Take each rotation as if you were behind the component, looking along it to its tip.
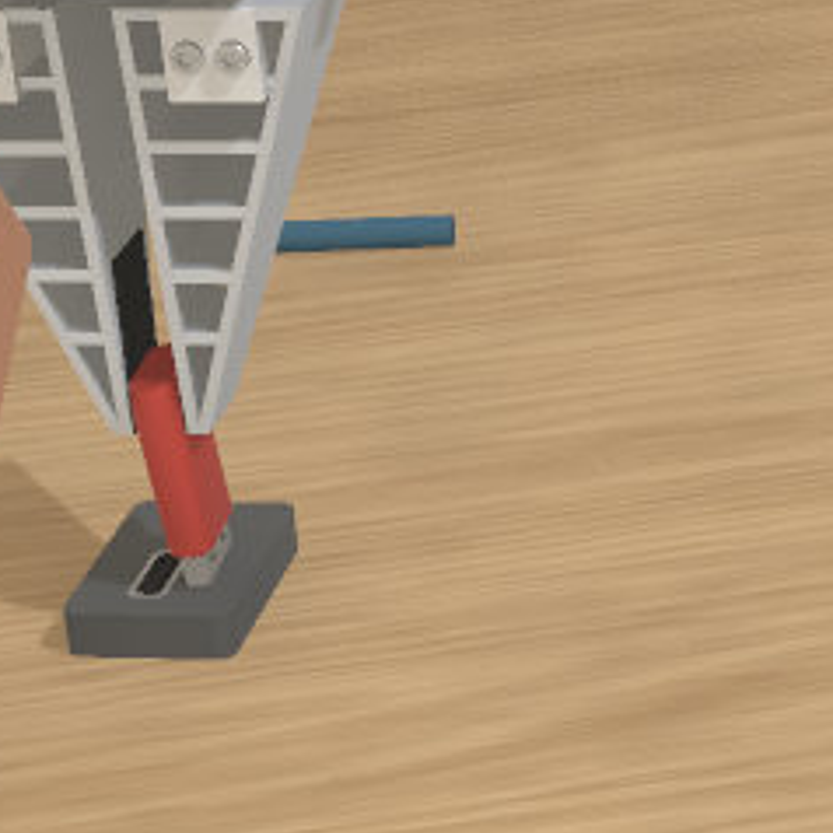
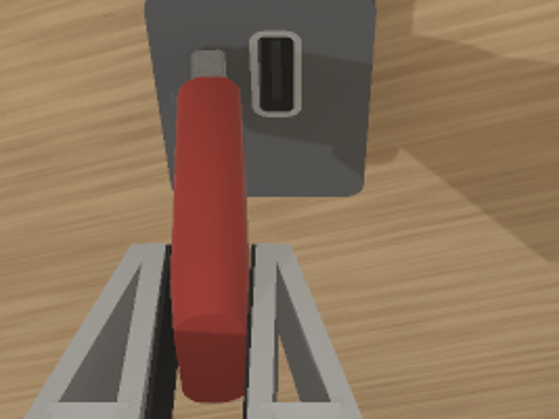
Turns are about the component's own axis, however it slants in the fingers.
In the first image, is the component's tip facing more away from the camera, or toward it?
Away

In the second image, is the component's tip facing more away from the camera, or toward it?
Away
